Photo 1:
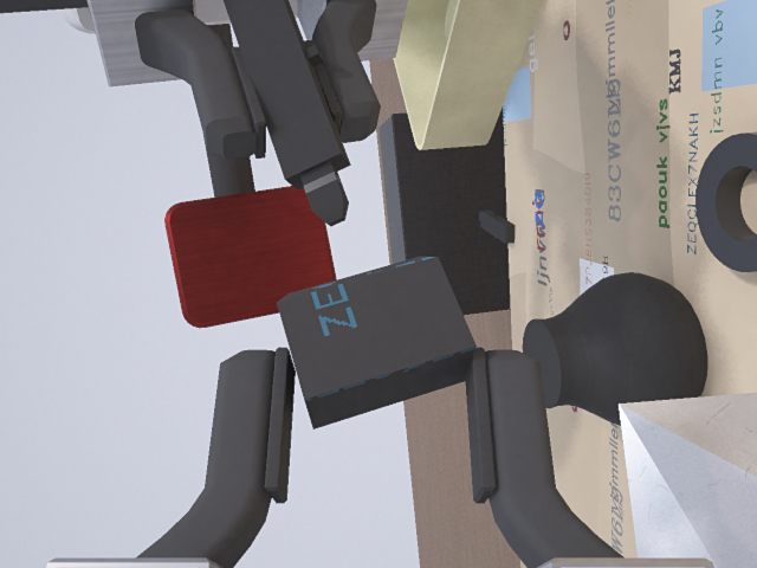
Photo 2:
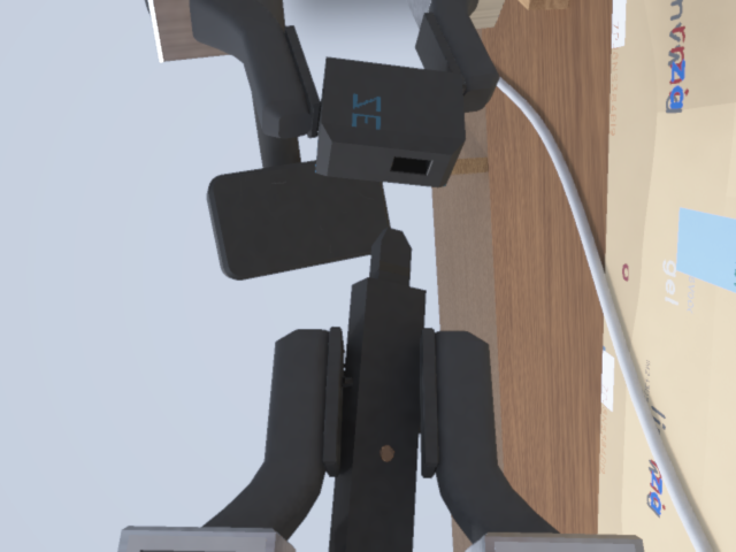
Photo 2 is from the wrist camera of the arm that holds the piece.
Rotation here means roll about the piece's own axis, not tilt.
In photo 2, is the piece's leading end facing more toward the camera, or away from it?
Away
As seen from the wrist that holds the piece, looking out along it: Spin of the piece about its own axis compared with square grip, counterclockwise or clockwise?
Clockwise
